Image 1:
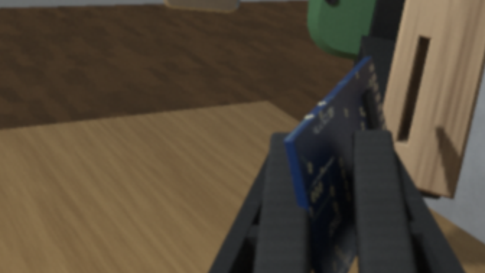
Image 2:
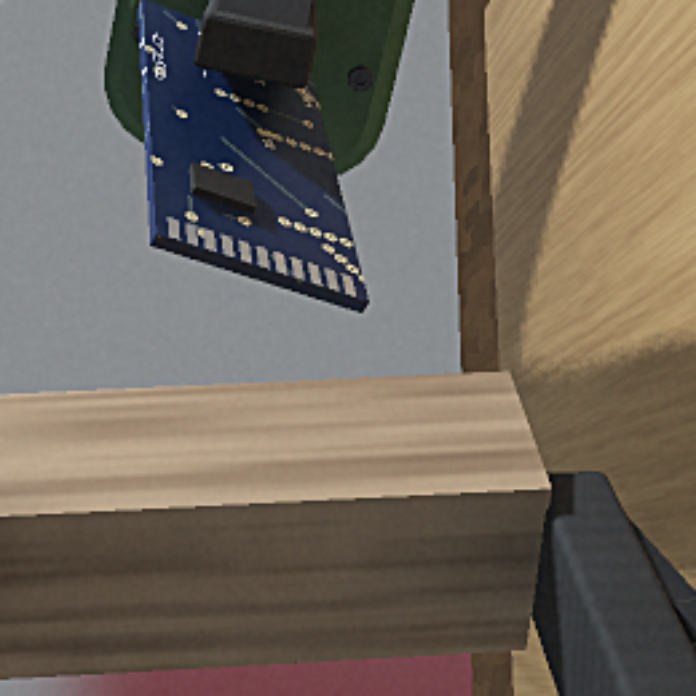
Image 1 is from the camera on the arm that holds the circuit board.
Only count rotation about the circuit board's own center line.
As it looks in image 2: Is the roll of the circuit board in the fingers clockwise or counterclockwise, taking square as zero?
clockwise
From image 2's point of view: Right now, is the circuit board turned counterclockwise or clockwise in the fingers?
clockwise
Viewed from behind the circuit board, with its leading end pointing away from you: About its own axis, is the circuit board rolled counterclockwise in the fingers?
yes
